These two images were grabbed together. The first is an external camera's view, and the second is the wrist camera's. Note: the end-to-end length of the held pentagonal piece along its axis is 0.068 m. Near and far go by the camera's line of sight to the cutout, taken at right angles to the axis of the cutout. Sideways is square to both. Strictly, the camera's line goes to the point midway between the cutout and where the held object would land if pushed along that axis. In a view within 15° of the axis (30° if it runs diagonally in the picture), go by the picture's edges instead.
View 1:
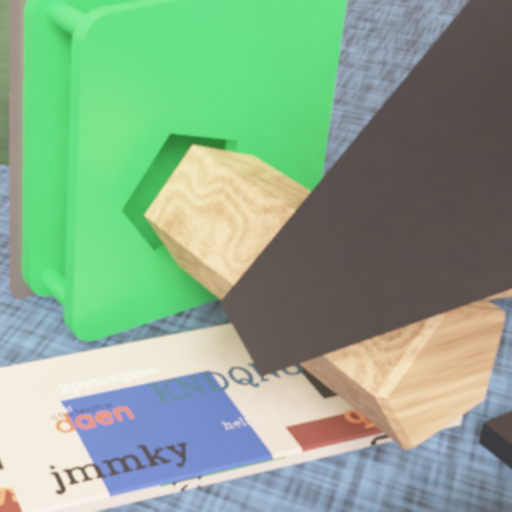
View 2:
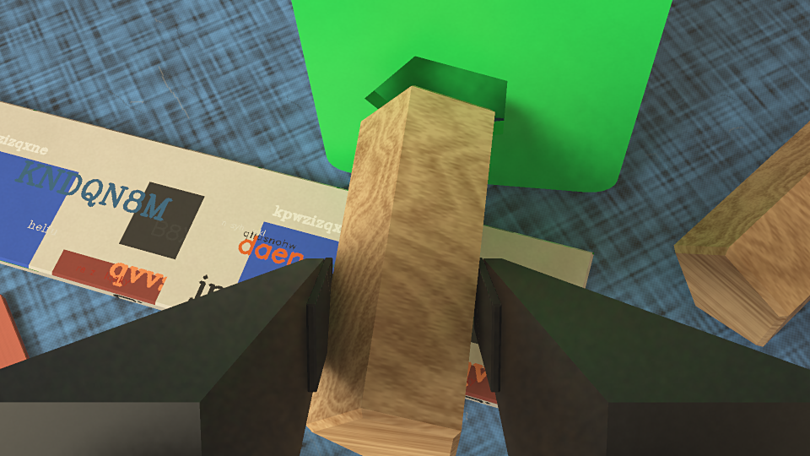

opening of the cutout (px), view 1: x=184, y=192
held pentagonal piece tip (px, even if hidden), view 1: x=199, y=200
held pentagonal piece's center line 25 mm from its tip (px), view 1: x=276, y=254
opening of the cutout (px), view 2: x=441, y=104
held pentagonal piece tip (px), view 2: x=433, y=125
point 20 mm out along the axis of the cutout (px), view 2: x=431, y=184
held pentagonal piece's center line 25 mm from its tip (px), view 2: x=418, y=229
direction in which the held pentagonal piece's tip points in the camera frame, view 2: [0.13, -0.88, 0.46]
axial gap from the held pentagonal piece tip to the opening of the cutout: 7 mm
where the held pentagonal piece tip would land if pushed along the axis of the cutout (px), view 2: x=436, y=98
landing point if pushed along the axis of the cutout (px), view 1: x=181, y=186

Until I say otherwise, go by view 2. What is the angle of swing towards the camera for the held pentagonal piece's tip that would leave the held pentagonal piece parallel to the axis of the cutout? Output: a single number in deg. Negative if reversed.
1

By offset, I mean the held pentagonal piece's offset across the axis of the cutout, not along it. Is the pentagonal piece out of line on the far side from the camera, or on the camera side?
On the camera side, 2 mm.

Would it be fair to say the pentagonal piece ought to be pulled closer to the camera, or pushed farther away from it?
pushed

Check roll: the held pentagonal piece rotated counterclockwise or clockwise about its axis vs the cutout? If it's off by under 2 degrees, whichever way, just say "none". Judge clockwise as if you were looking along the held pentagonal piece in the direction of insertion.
clockwise

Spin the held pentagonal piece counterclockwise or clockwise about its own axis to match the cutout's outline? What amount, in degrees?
3 degrees counterclockwise

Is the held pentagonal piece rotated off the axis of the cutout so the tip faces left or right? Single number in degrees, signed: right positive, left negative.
1

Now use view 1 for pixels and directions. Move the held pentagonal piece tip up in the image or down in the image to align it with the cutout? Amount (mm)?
1 mm down

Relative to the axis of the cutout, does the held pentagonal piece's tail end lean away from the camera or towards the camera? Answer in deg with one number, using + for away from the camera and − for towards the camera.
-1

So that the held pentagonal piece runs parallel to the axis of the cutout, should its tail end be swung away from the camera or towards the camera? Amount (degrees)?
1 degree away
